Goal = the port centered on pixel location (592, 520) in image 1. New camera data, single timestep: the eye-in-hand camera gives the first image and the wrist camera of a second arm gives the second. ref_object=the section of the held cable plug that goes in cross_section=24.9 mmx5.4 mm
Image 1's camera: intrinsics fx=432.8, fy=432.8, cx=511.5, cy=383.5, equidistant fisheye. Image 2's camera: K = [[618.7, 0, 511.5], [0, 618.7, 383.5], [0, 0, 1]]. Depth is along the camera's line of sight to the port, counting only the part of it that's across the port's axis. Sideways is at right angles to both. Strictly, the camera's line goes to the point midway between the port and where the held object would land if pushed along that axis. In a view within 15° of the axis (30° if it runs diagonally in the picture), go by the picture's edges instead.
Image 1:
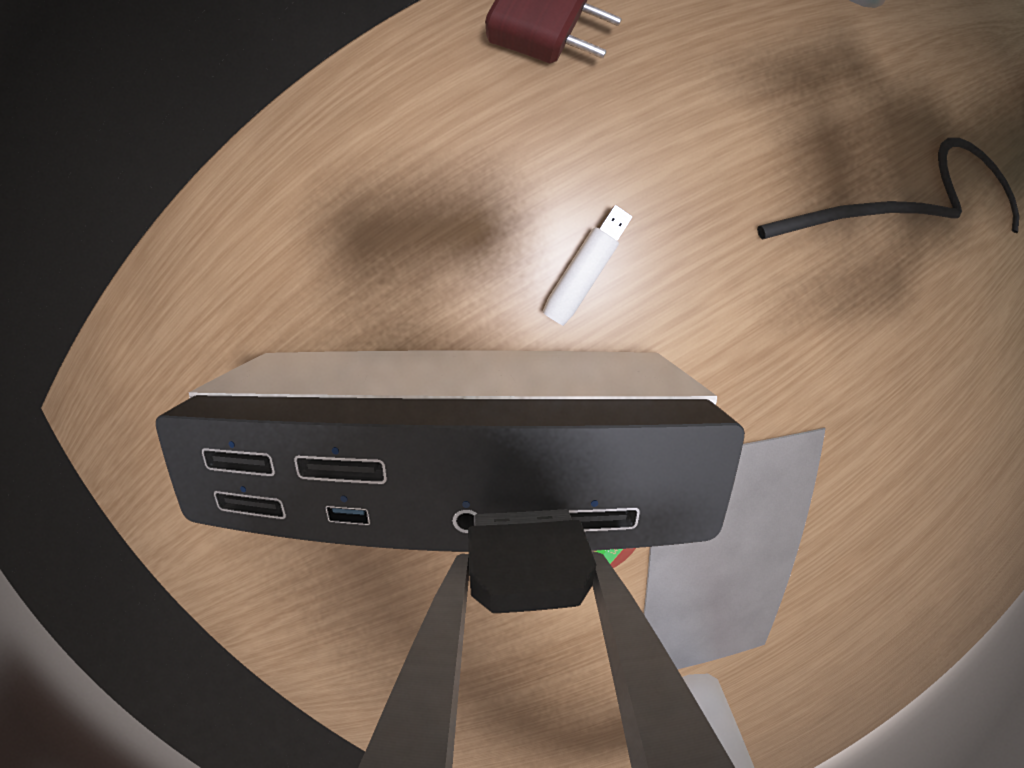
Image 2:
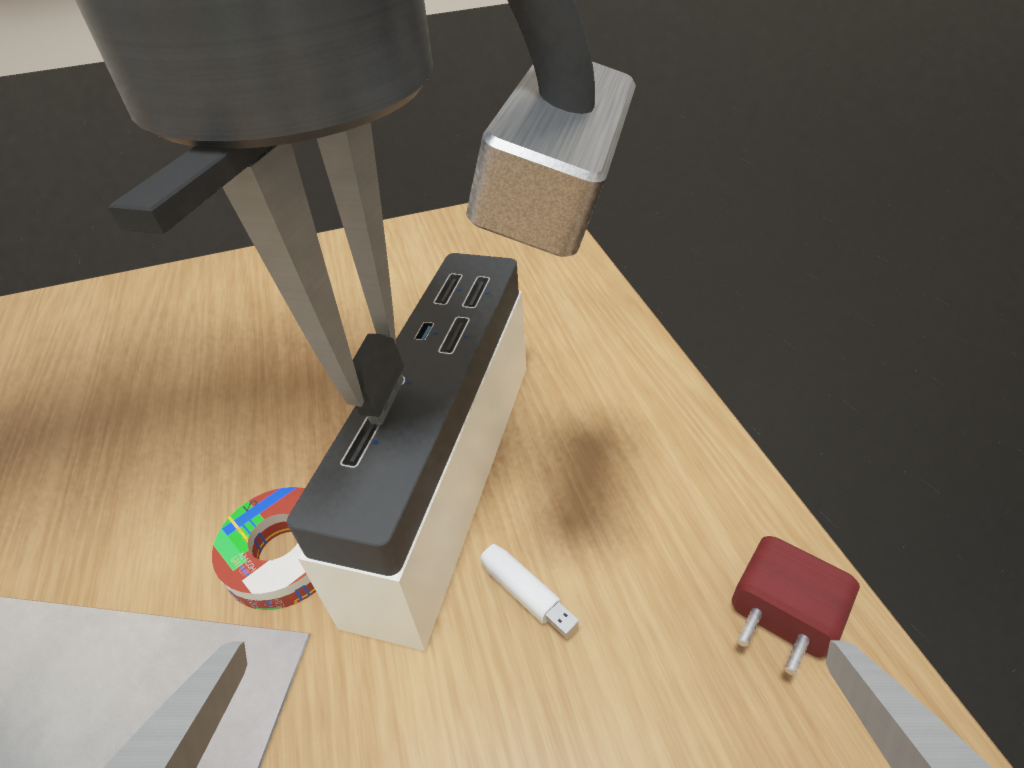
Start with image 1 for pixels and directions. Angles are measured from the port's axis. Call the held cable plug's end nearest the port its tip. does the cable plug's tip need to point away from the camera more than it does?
yes

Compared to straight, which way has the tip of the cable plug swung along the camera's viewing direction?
Toward the camera

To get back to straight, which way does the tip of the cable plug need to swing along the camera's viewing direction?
Away from the camera

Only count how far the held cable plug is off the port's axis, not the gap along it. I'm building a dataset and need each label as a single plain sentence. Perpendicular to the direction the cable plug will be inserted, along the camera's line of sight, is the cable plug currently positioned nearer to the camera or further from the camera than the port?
It is positioned nearer to the camera.

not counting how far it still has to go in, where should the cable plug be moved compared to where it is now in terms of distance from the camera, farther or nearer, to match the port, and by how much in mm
farther, 7 mm

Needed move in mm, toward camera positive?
-7 mm

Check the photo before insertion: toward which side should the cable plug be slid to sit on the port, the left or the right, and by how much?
The right, 19 mm

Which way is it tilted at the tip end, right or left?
left

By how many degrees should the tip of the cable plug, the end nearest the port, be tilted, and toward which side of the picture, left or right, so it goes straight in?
3.9° to the right

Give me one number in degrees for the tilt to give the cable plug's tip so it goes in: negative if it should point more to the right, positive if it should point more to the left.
-3.9°
